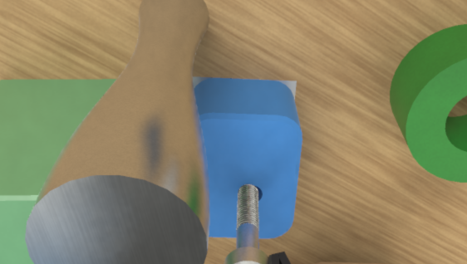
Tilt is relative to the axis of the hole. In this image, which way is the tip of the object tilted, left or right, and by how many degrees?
Right, 2 degrees
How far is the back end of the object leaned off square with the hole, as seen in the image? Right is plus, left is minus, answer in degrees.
-2°
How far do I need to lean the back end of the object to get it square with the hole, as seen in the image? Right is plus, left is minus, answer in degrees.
2°
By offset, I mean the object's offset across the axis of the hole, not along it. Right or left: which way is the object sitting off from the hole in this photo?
left
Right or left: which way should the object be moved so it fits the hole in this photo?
right
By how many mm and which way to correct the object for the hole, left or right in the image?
1.1 mm right
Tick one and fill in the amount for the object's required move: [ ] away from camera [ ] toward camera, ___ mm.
Away from camera, 1.1 mm
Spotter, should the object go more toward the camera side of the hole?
No
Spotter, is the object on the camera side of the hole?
Yes
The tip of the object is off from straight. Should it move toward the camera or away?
toward
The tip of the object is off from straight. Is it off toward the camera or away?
away
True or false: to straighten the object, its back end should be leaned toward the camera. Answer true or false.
false
